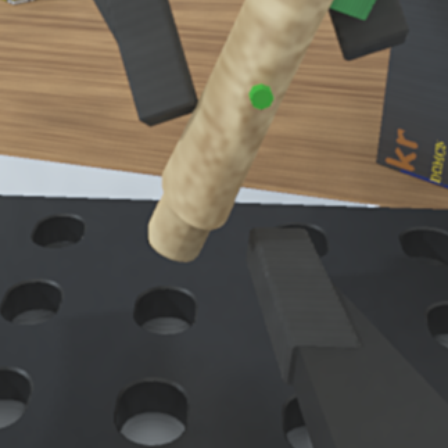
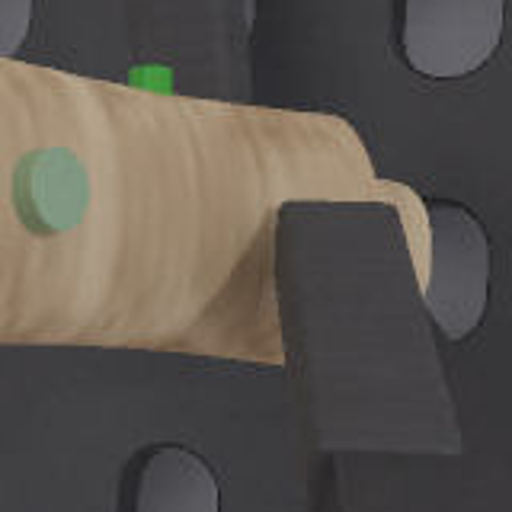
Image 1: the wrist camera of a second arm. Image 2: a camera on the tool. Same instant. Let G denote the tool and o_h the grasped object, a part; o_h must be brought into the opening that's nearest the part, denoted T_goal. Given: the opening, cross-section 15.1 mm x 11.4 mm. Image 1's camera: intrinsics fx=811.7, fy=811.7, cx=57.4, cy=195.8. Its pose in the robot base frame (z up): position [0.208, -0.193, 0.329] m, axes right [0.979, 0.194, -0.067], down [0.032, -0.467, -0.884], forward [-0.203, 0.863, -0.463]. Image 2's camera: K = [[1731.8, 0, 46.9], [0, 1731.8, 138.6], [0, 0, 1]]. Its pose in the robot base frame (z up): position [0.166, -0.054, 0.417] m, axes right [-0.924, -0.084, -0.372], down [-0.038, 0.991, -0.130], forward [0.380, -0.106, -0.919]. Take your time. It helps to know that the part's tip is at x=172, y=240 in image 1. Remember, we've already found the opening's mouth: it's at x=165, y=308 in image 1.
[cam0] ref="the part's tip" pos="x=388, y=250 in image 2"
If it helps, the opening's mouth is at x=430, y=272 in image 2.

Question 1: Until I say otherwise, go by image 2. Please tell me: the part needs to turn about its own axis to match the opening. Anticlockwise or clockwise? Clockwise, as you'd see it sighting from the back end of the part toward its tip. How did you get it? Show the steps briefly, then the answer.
Across its tip, its midline runs from x=387, y=186 to x=390, y=315
Matched to the opening, that would run from x=392, y=185 to x=385, y=315
So it's rolled about 5° anticlockwise
Final answer: Clockwise
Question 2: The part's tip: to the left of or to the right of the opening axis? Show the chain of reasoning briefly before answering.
Tip at x=388, y=250, opening at x=430, y=272
Gap along the axis ≈ 16.2 mm
Pushed straight in, it lands at x=418, y=261
Its miss has a component of 12.2 px to the left
Scale that way ≈ 9.67 px/mm
Offset = 12.2 / 9.67 = 1.3 mm
Final answer: Left
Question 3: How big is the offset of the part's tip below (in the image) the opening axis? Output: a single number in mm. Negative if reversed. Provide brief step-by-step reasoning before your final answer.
Tip at x=388, y=250, opening at x=430, y=272
Gap along the axis ≈ 16.2 mm
Pushed straight in, it lands at x=418, y=261
Its miss has a component of 11.7 px toward the top of the picture
Scale that way ≈ 9.59 px/mm
Offset = 11.7 / 9.59 = 1.2 mm
Final answer: -1.2
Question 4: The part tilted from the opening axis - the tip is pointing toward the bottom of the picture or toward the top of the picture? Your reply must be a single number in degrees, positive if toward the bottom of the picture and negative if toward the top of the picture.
1
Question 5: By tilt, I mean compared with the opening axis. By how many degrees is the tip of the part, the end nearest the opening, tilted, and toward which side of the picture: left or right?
22° to the right
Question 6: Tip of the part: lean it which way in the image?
Left
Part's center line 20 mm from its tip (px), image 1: x=215, y=149
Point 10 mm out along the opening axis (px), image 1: x=165, y=265
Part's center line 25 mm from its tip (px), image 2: x=227, y=229
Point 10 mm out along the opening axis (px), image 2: x=413, y=266
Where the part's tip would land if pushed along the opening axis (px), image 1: x=172, y=312
